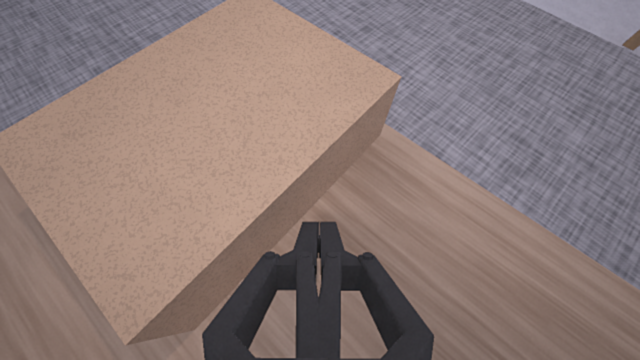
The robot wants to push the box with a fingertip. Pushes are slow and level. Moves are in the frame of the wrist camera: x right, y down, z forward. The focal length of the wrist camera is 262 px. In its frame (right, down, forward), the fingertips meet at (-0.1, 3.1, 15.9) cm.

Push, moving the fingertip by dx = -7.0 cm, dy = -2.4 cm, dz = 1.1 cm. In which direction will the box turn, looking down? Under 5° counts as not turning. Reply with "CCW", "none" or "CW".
CW

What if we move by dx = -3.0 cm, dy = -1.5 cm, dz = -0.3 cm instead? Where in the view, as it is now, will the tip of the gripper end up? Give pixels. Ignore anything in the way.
(268, 205)

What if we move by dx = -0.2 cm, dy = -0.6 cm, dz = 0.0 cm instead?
(315, 221)
